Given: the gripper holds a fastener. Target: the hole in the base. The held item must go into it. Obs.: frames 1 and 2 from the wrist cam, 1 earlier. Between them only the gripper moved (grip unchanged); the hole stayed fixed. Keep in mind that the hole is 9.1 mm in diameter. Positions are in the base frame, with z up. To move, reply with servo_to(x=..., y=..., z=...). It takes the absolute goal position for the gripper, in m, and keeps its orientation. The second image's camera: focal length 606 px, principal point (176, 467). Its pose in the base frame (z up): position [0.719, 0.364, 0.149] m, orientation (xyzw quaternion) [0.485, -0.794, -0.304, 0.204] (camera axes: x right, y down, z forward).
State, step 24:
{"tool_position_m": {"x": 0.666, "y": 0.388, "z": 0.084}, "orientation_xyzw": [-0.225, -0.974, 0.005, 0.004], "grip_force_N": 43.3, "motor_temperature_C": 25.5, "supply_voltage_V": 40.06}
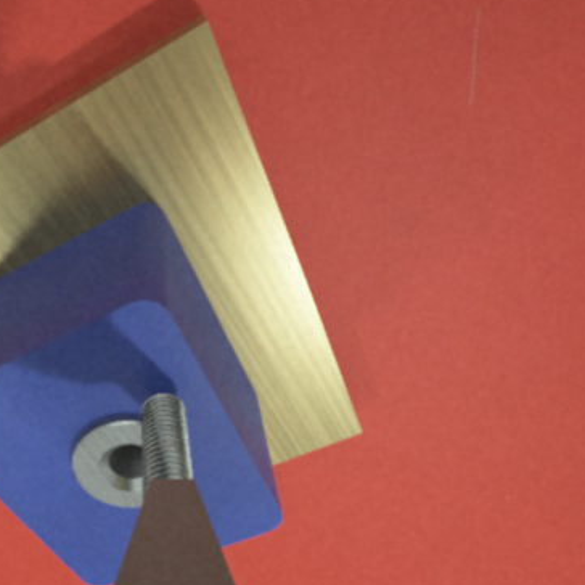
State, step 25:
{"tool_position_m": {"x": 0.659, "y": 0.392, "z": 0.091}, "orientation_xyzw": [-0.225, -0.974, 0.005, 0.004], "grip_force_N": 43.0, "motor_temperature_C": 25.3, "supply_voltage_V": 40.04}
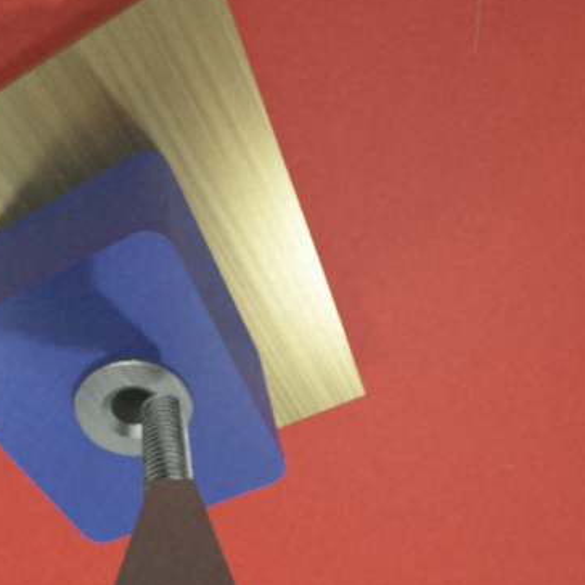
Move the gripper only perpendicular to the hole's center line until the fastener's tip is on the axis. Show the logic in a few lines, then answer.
Now at {"x": 0.659, "y": 0.392, "z": 0.091}
Move by {"x": -0.003, "y": 0.008, "z": 0.000}
x: 0.659 - 0.003 = 0.656
y: 0.392 + 0.008 = 0.400
z: 0.091 + 0.000 = 0.091
So: servo_to(x=0.656, y=0.400, z=0.091)

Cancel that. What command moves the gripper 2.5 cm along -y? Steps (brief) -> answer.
Now at {"x": 0.659, "y": 0.392, "z": 0.091}
Move by {"x": 0.000, "y": -0.025, "z": 0.000}
x: 0.659 + 0.000 = 0.659
y: 0.392 - 0.025 = 0.367
z: 0.091 + 0.000 = 0.091
So: servo_to(x=0.659, y=0.367, z=0.091)

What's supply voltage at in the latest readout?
40.04 V
